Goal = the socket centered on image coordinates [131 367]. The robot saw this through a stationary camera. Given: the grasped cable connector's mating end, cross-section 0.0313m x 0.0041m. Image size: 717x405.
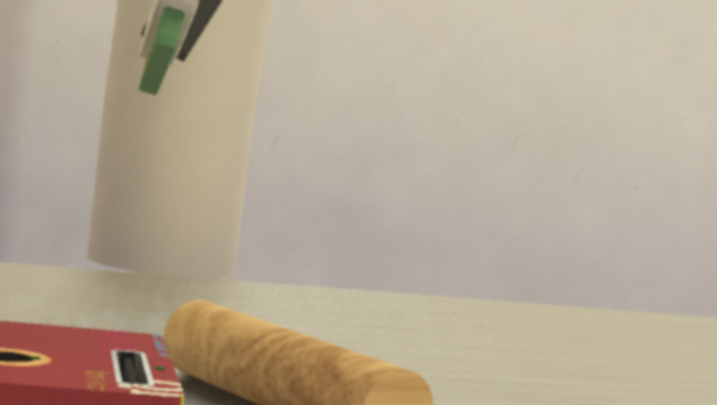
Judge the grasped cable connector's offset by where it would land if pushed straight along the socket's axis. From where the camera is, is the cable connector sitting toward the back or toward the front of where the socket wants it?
back
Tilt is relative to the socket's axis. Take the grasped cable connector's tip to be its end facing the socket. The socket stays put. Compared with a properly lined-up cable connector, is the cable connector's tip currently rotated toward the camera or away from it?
The tip is rotated 18° toward the camera.
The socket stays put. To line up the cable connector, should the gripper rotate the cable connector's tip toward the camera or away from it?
Rotate the tip 18° away from the camera.
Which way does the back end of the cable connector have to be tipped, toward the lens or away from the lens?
Toward the lens
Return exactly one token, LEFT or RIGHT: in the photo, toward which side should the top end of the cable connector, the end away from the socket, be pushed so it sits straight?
LEFT
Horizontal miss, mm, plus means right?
-1 mm
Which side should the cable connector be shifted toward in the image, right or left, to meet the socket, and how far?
Right, 1 mm
